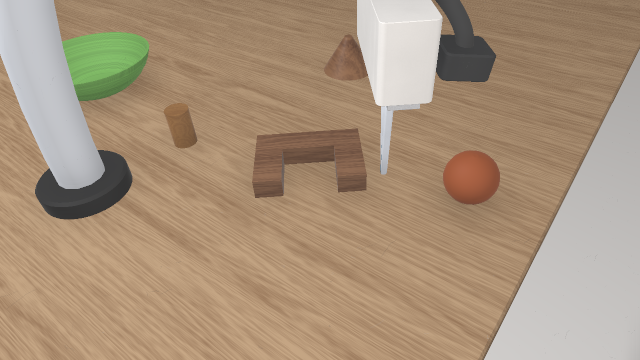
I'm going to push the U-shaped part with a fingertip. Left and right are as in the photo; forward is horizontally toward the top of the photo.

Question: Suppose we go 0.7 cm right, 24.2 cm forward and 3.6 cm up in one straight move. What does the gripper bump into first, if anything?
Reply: Nothing
